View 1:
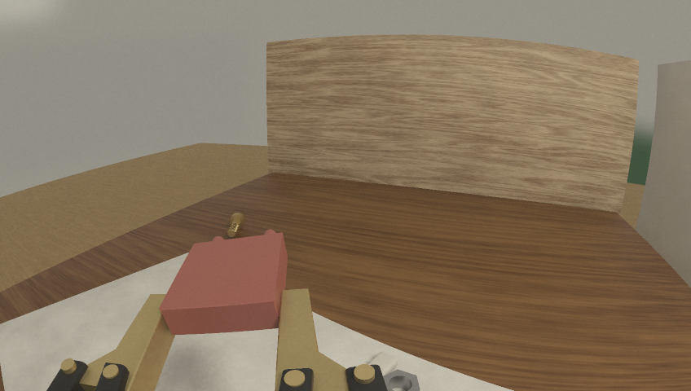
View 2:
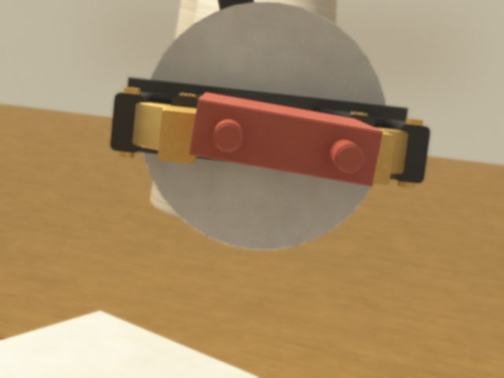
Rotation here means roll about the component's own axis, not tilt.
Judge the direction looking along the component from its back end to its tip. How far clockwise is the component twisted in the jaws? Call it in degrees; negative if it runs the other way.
-4
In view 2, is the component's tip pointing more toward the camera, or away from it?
Toward
